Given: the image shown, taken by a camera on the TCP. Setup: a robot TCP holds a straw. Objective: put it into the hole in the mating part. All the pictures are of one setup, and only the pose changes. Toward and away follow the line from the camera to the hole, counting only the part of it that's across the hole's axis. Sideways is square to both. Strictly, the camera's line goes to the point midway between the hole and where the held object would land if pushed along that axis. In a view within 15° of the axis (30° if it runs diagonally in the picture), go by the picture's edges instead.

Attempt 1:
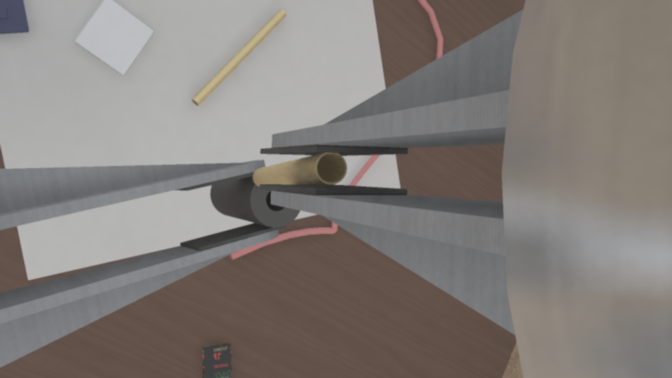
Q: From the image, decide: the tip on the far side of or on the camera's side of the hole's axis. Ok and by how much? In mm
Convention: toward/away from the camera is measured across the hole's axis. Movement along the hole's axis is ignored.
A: Camera's side, 6.4 mm

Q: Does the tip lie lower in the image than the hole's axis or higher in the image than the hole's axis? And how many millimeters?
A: Higher, 7.3 mm

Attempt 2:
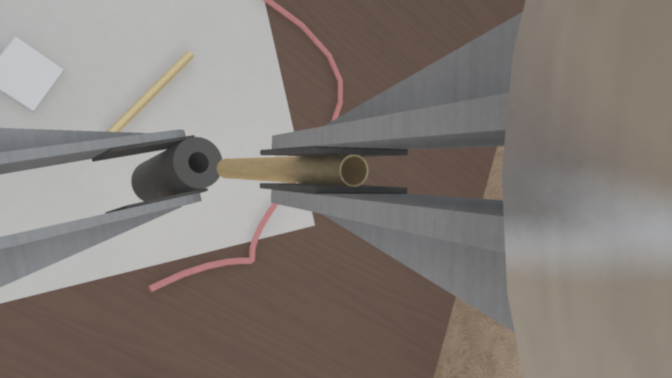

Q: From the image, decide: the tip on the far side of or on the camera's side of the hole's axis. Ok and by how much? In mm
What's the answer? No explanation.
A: Camera's side, 2.9 mm

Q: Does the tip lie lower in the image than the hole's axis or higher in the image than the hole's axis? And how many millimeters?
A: Lower, 5.7 mm

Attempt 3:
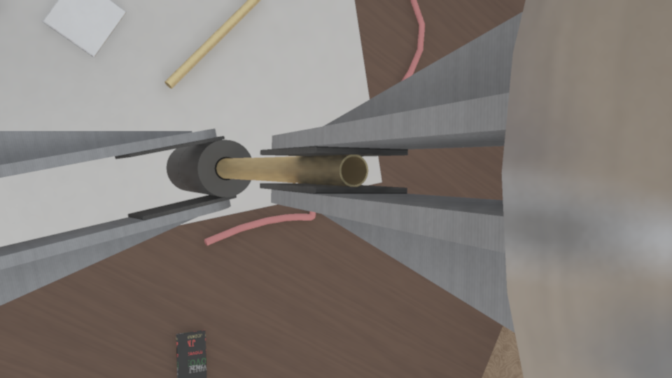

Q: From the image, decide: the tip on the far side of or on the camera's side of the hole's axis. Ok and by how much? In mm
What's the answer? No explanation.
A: 0.0 mm

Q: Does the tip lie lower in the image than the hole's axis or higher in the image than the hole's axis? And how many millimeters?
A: 0.0 mm

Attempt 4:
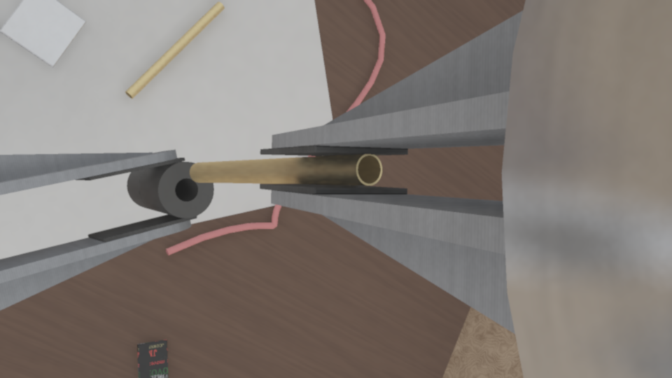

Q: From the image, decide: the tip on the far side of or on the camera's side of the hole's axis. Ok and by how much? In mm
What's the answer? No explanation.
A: Far side, 0.9 mm

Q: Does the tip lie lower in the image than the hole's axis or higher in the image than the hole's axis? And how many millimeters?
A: Higher, 6.3 mm

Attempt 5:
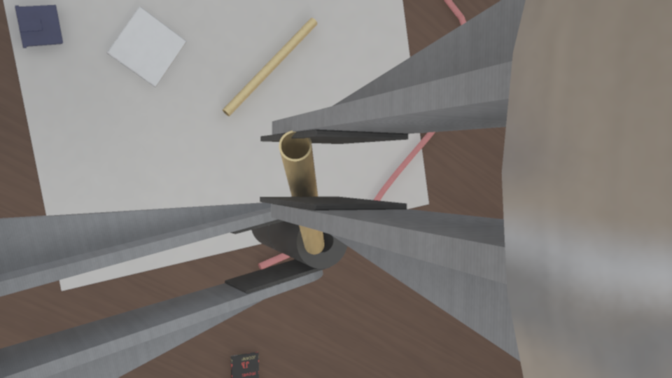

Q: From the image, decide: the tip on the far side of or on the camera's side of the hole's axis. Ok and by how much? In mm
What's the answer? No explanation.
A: Camera's side, 3.5 mm

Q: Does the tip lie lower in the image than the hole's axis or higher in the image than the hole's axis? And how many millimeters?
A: Lower, 2.2 mm

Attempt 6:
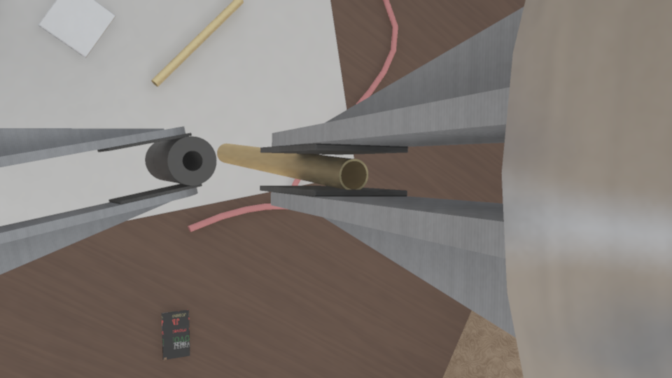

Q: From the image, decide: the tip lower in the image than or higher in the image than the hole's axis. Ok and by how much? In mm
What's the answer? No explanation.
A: Higher, 2.9 mm

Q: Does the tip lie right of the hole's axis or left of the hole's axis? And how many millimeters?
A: Right, 2.0 mm

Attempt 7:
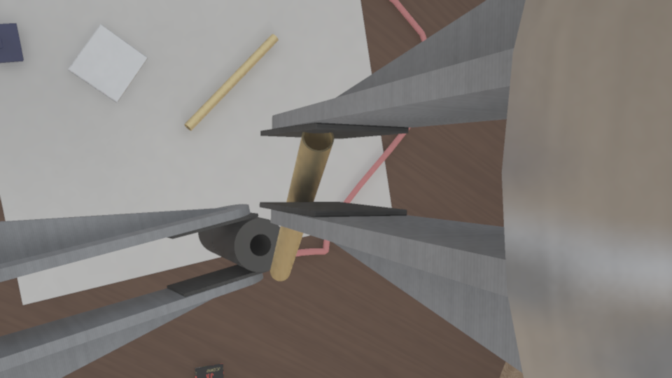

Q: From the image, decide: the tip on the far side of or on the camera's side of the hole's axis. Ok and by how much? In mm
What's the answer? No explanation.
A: Far side, 4.0 mm

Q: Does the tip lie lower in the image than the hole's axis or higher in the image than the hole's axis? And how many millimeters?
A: Lower, 6.1 mm

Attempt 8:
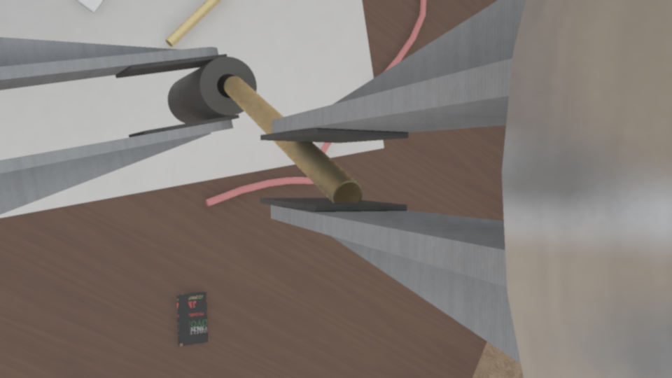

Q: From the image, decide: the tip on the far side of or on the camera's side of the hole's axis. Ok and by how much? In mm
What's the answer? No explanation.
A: Far side, 1.3 mm

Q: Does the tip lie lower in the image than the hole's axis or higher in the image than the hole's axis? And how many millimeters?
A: Lower, 0.7 mm
